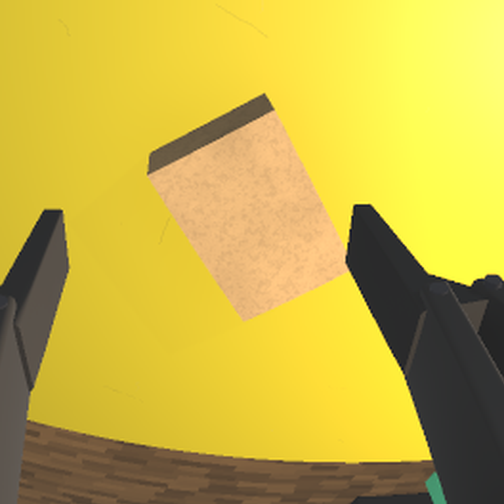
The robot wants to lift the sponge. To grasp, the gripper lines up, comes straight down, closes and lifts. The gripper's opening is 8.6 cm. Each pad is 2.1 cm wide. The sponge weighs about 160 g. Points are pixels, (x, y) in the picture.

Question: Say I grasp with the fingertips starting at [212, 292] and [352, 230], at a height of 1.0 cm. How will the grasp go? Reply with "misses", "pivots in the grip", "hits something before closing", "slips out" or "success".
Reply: success
